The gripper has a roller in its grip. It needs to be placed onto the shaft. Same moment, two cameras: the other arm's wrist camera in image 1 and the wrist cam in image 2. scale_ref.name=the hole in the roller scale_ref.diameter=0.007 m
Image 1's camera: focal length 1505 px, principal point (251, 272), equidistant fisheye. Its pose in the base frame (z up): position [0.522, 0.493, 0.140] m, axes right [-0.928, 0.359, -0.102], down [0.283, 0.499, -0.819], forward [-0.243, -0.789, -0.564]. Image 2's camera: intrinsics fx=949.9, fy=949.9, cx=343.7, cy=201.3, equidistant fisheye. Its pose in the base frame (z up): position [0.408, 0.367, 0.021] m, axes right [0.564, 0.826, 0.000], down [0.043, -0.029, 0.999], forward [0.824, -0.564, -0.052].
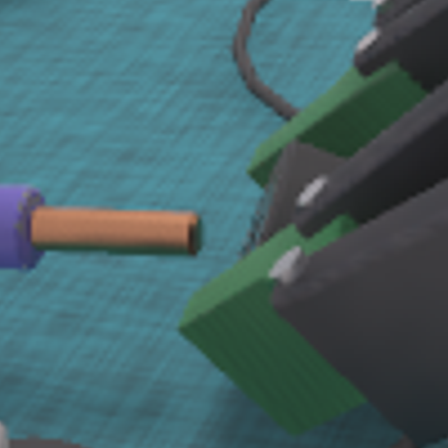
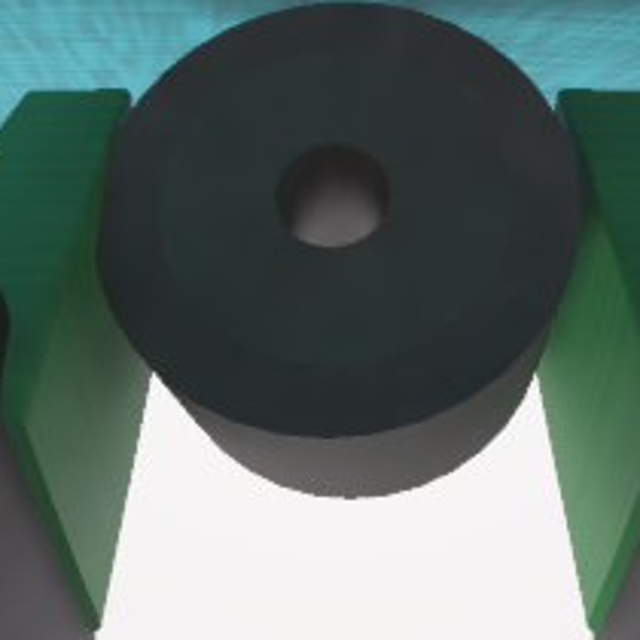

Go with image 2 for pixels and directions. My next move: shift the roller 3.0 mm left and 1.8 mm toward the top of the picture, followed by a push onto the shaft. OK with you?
No. Swing the roller's back end 4.3° right and 25.0° toward the bottom of the picture, pivoting on its leading end. Then make that move, and guide it straight on.
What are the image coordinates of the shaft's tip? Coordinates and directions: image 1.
(199, 235)
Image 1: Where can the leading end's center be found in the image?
(252, 239)
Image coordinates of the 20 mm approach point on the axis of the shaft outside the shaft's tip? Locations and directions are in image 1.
(337, 241)
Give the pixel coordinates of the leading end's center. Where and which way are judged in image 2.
(353, 312)
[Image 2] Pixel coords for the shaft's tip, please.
(318, 286)
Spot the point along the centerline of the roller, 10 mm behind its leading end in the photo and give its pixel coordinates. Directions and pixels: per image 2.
(344, 260)
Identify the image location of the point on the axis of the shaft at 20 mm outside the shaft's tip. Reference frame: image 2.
(310, 296)
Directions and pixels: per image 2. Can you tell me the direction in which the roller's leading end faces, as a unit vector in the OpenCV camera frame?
[0.07, 0.47, 0.88]
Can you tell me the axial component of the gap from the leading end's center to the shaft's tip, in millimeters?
8.7
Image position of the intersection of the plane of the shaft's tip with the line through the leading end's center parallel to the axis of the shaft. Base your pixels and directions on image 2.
(352, 306)
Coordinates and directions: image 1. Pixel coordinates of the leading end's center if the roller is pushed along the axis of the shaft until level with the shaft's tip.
(192, 236)
